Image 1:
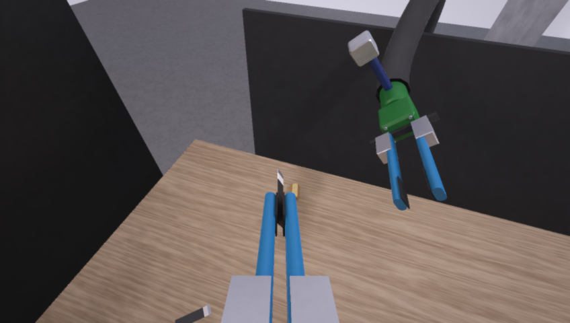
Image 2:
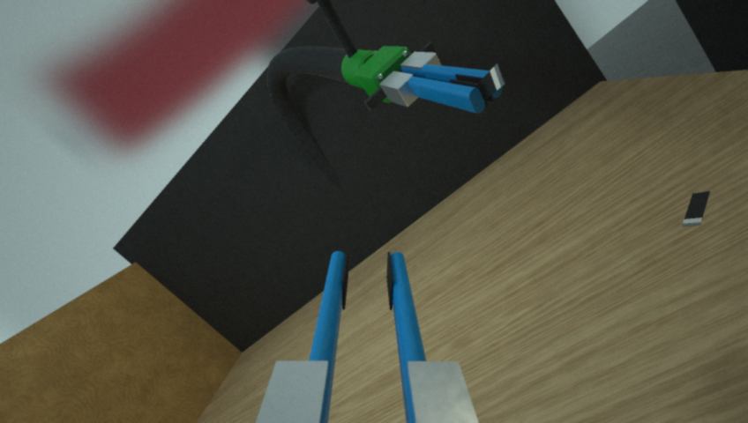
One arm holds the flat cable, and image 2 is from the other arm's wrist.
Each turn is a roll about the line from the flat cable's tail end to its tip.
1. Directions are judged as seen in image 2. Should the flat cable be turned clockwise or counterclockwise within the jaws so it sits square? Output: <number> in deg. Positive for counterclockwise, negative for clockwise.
+21
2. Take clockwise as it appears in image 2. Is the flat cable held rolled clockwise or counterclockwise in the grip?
clockwise
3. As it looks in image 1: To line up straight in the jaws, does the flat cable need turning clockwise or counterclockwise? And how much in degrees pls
clockwise, 21°
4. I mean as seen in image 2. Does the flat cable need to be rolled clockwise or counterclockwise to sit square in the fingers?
counterclockwise
